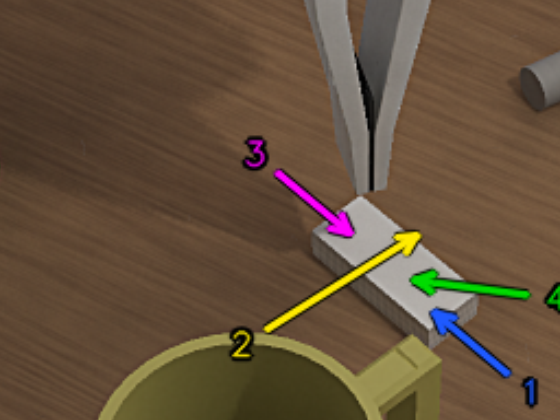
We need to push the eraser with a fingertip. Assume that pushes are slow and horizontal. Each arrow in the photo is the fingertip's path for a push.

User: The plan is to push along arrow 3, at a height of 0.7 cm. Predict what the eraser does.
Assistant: It slides along with almost no turn.
